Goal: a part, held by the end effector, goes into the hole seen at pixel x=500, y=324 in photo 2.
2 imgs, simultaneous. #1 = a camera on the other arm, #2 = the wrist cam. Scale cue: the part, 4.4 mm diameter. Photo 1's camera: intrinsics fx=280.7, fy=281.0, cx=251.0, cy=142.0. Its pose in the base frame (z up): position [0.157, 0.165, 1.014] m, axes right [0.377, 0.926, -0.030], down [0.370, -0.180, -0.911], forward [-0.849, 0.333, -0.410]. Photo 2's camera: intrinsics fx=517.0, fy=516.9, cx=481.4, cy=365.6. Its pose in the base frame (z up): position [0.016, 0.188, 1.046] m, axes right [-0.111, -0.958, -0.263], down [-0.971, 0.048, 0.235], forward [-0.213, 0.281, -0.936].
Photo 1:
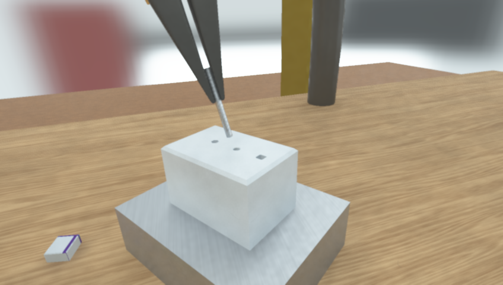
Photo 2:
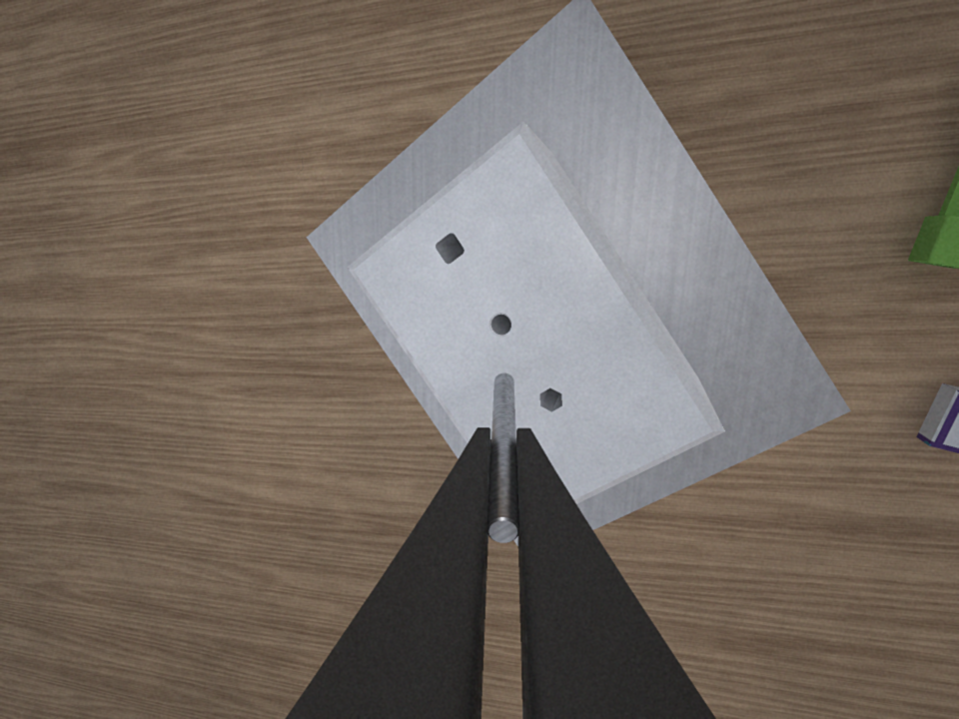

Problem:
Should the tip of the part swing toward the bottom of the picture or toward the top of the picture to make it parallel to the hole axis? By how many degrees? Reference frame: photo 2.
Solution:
down, 9°

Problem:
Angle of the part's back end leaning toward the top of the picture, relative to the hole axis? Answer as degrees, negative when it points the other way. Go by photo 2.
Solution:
-9

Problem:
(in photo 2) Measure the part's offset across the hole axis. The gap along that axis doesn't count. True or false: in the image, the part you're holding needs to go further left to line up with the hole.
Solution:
True

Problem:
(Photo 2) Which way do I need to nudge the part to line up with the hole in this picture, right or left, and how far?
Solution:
Left, 2 mm

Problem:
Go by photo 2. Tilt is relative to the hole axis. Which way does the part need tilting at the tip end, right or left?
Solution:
Right

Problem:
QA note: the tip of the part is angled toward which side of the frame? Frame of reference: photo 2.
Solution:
Left

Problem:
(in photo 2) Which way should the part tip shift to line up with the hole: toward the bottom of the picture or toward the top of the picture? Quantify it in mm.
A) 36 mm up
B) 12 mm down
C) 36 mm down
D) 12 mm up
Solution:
D

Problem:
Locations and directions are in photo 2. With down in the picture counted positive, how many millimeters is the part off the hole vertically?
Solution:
12 mm
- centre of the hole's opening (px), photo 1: [236, 148]
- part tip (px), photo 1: [229, 136]
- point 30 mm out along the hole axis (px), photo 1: [234, 104]
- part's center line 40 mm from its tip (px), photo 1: [210, 79]
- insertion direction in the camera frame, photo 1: [0.03, 0.91, 0.41]
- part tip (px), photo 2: [504, 381]
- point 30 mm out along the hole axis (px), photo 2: [459, 353]
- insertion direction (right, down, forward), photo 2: [0.26, -0.24, 0.94]
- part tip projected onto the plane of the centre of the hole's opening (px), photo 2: [508, 376]
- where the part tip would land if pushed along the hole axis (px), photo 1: [230, 142]

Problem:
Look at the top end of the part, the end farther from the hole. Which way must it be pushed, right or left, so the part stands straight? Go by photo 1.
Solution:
Right

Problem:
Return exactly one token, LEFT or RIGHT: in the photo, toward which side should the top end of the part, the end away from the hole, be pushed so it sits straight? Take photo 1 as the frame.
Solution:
RIGHT
